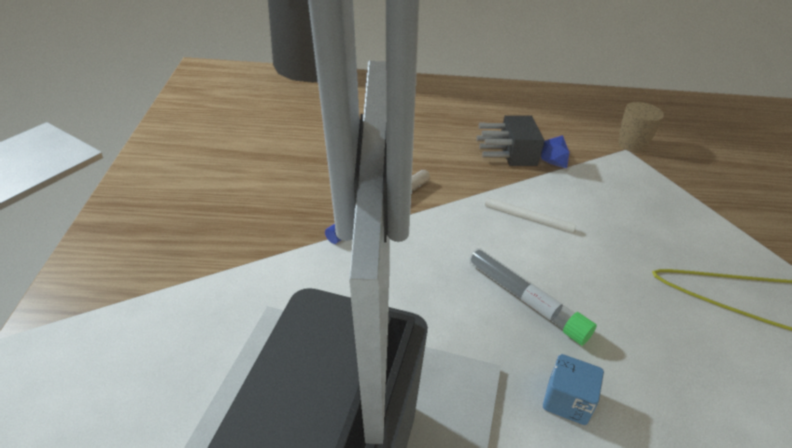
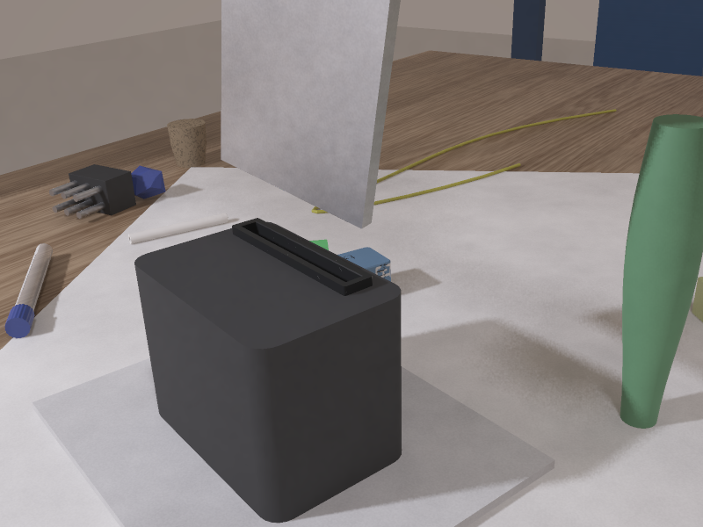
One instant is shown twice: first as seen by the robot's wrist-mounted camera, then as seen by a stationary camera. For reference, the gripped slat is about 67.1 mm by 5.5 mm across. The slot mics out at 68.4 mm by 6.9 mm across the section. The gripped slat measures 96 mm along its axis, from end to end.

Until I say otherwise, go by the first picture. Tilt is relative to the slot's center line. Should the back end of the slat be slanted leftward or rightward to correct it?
It should be slanted rightward.
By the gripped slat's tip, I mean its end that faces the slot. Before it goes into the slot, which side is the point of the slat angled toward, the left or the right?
It's angled toward the right.
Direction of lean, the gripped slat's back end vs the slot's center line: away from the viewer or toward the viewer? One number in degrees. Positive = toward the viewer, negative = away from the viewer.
12
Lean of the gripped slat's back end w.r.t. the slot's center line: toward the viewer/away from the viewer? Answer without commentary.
toward
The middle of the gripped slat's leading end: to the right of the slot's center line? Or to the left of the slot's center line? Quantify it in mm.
0 mm
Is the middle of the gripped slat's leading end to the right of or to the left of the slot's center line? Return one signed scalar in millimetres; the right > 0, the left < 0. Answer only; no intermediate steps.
0
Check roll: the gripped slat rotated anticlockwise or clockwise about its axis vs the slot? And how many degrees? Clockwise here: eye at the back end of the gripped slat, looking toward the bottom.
anticlockwise, 14°
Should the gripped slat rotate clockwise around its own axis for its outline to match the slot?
yes
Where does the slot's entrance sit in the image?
[376, 385]
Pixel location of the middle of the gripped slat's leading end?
[379, 347]
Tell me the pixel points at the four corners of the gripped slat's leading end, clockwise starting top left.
[375, 267], [390, 267], [383, 444], [365, 443]
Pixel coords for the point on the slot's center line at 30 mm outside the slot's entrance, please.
[379, 334]
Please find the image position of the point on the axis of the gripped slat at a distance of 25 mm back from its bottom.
[377, 311]
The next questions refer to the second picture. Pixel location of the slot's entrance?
[296, 248]
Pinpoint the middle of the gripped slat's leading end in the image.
[292, 190]
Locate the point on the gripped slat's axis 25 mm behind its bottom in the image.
[296, 126]
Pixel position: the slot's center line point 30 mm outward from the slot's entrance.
[291, 171]
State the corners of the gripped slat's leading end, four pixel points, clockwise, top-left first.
[221, 160], [231, 155], [371, 223], [361, 229]
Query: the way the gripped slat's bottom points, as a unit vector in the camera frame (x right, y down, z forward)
[-0.10, 0.82, 0.56]
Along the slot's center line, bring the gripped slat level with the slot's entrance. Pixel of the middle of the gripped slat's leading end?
[296, 248]
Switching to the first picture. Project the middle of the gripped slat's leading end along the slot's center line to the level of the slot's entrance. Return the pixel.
[376, 385]
